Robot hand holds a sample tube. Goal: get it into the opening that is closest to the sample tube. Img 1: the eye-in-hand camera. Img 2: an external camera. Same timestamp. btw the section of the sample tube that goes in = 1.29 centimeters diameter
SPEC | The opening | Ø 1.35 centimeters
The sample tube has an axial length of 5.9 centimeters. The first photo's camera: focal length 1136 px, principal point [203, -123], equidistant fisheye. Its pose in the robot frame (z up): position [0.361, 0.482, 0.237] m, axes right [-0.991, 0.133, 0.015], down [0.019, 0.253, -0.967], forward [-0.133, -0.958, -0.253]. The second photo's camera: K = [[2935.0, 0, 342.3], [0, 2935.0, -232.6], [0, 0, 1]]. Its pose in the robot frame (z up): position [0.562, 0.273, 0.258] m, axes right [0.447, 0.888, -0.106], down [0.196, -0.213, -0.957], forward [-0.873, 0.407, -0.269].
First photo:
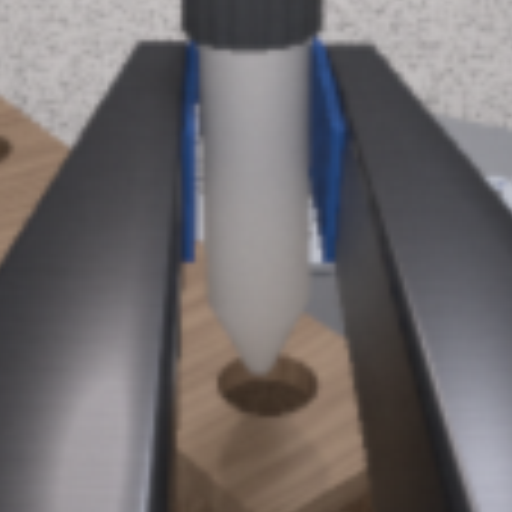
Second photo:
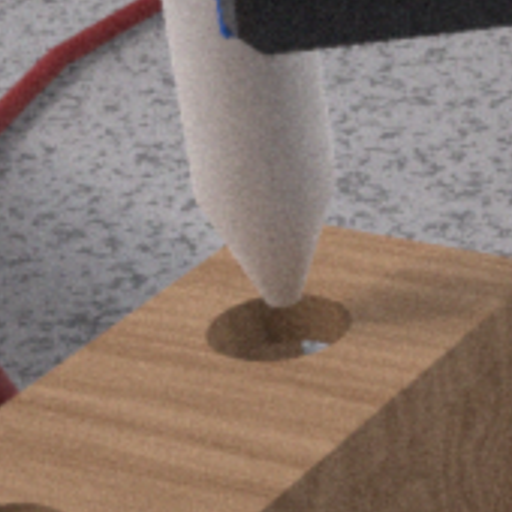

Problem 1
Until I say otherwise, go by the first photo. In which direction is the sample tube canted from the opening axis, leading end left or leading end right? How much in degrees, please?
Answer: right, 3.0°
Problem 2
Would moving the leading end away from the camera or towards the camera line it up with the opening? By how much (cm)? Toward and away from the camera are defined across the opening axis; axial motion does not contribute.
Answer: away, 0.06 cm
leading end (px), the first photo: [259, 367]
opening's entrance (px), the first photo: [267, 383]
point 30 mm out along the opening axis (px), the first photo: [278, 194]
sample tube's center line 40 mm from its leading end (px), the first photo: [254, 90]
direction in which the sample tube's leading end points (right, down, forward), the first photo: [0.03, 0.98, 0.21]
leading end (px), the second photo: [283, 298]
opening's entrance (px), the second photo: [278, 326]
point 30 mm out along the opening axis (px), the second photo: [240, 20]
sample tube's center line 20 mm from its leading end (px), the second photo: [252, 100]
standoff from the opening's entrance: 0.33 cm
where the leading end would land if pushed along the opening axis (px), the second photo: [287, 331]
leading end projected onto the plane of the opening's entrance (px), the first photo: [258, 386]
